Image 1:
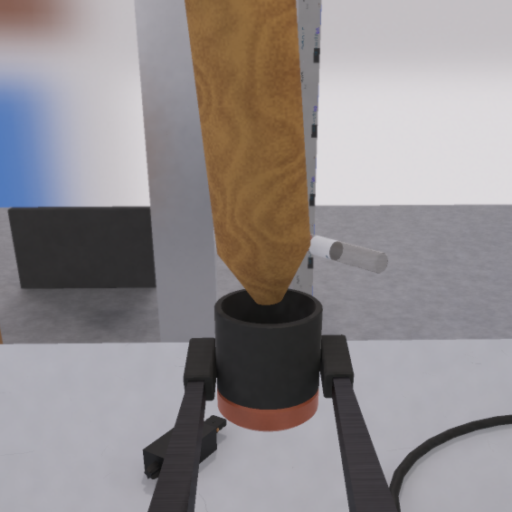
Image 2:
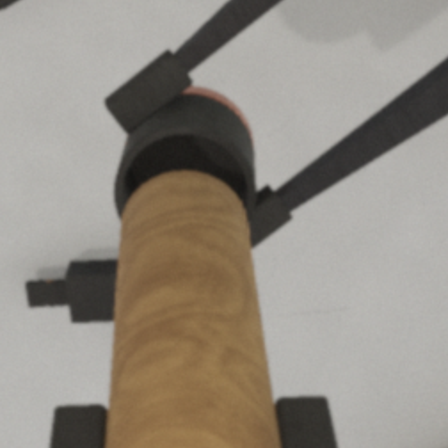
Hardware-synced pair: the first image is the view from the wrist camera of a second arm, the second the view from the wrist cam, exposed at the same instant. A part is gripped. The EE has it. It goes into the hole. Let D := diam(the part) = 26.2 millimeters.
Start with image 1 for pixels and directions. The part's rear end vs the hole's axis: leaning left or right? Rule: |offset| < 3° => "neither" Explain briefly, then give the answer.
Tip at (268, 299)
50 mm back along its center line: (251, 117)
If it were straight, that would be at (270, 116)
The difference has a component of 18.6 px left
At about 3.93 px/mm, that's 18.6 / 3.93 = 4.7 mm
Its rear end leans asin(4.7 / 50) = 5° that way, so its tip points right
Answer: Left
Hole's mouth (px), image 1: (268, 304)
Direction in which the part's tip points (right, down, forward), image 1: [0.09, 0.91, 0.40]
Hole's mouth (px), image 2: (184, 195)
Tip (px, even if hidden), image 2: (182, 198)
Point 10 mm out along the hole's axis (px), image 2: (183, 211)
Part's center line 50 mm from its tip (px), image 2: (187, 313)
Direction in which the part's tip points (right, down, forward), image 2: [-0.02, -0.55, 0.84]
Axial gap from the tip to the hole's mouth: 1.4 mm
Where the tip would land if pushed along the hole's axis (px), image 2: (183, 196)
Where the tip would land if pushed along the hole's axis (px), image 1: (268, 304)
